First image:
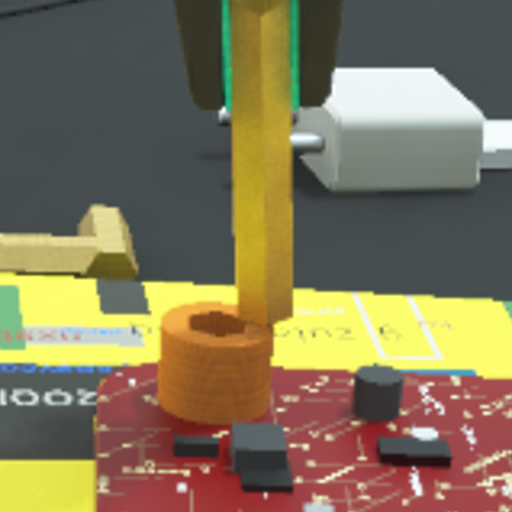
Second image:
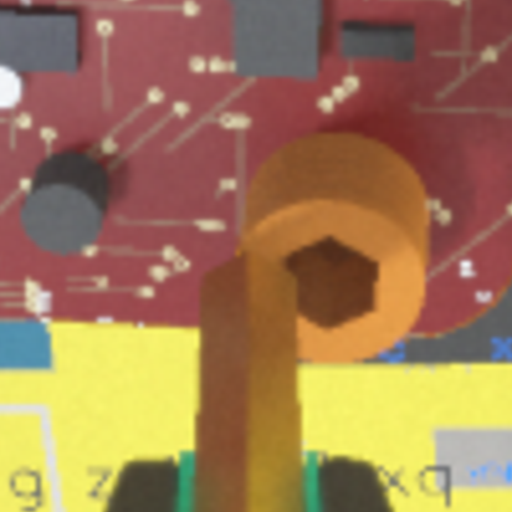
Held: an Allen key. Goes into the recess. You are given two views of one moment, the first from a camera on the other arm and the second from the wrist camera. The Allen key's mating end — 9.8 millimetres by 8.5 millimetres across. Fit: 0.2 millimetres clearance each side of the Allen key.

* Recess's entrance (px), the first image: (217, 323)
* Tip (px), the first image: (264, 313)
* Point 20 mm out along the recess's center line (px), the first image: (225, 198)
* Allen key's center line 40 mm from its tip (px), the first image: (259, 65)
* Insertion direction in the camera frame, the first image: [-0.11, 0.86, 0.50]
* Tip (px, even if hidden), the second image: (248, 296)
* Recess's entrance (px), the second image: (328, 284)
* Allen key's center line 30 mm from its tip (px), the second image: (248, 459)
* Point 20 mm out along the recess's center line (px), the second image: (312, 409)
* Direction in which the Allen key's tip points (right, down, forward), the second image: [-0.01, -0.43, 0.90]
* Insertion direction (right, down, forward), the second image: [0.09, -0.53, 0.85]
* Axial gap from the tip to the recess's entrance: 1.8 mm
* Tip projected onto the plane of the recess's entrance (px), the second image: (250, 285)
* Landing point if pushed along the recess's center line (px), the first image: (264, 324)
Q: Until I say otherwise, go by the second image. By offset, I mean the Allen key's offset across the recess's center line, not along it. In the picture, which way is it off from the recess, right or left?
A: left
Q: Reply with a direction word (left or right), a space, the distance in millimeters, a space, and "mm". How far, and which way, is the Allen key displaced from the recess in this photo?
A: left 7.0 mm
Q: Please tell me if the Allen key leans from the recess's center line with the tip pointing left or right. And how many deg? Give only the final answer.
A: Left, 5°
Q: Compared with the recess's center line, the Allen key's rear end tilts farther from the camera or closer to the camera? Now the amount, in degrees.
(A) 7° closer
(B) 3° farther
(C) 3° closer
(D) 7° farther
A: A
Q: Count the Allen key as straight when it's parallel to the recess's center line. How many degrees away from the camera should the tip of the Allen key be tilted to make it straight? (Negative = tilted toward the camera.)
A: -7°
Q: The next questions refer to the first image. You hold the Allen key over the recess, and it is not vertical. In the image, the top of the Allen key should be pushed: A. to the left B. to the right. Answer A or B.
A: B
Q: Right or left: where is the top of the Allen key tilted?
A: left
